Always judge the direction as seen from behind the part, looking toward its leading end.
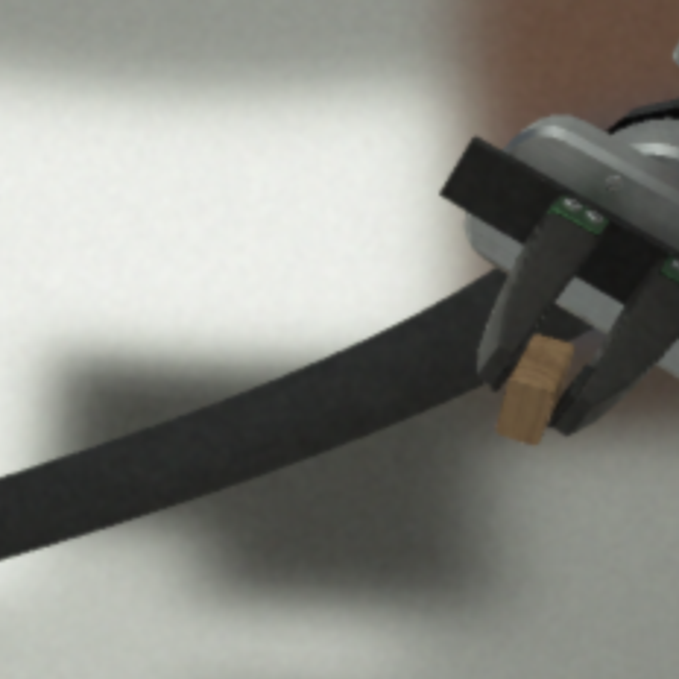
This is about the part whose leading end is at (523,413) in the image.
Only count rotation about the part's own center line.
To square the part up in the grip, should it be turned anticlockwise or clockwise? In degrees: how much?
18° anticlockwise
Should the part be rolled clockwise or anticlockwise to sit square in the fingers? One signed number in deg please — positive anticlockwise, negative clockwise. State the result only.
18
